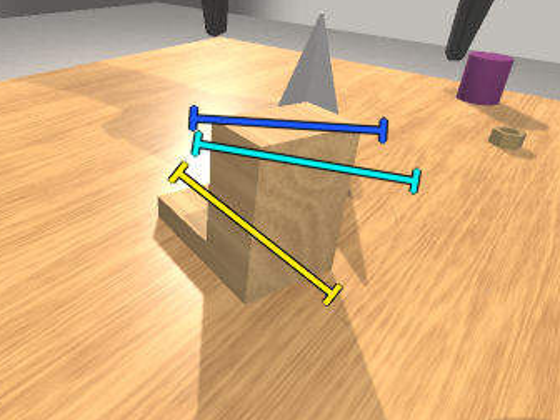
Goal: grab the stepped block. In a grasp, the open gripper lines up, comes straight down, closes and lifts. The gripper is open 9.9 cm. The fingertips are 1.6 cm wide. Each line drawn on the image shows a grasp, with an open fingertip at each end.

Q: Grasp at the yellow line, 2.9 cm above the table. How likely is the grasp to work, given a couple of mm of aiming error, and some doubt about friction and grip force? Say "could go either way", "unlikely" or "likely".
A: likely
